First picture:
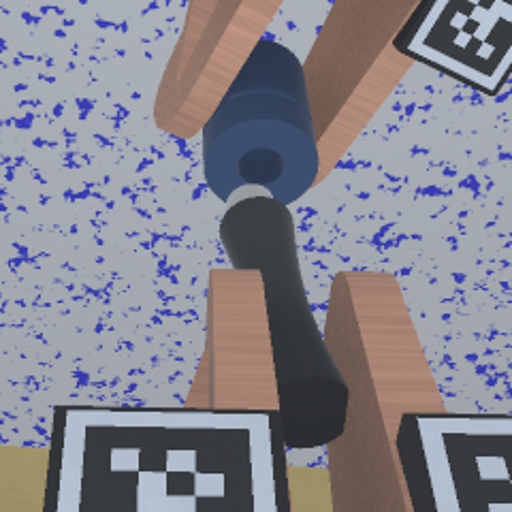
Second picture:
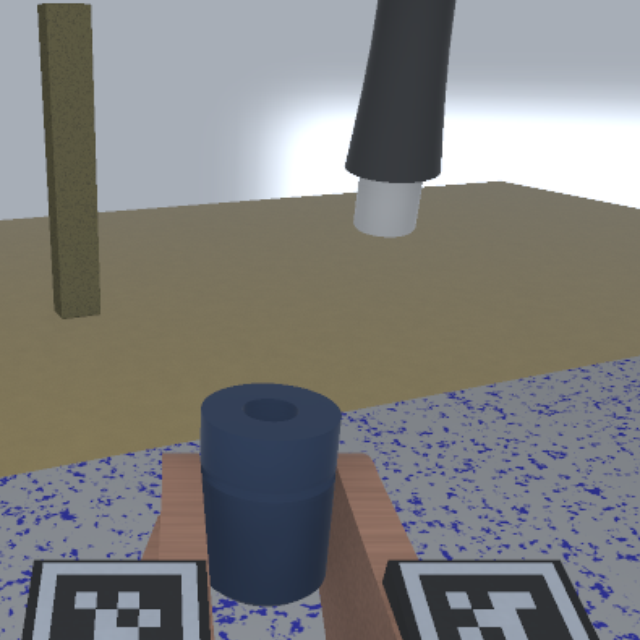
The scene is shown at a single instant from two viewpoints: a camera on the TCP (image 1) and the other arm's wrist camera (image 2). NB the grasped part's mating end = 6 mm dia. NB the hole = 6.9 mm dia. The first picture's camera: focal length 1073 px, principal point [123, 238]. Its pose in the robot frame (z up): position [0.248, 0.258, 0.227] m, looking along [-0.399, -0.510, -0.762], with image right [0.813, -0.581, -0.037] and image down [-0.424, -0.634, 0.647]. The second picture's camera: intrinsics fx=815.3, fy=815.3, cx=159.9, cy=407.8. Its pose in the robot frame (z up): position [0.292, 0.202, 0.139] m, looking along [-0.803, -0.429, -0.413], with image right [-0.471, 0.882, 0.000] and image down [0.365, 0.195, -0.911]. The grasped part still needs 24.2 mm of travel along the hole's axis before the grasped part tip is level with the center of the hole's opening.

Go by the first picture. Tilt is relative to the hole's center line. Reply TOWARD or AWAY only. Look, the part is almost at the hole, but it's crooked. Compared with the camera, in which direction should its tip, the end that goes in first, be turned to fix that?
TOWARD

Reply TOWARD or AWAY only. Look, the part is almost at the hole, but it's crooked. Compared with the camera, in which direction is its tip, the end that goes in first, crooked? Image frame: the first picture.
AWAY

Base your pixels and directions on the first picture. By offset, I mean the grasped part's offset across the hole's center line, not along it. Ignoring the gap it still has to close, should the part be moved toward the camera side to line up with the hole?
No

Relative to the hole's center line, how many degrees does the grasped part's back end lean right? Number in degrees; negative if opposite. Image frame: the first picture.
6
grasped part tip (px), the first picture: [249, 203]
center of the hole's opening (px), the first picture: [260, 166]
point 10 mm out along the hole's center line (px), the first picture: [265, 208]
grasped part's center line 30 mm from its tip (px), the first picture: [291, 356]
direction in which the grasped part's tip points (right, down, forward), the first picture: [-0.04, -0.54, 0.84]
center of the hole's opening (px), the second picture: [270, 409]
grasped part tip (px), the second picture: [383, 226]
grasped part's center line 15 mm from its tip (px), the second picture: [406, 66]
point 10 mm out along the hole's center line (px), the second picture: [275, 332]
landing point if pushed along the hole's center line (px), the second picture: [359, 443]
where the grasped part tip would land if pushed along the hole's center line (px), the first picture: [240, 97]
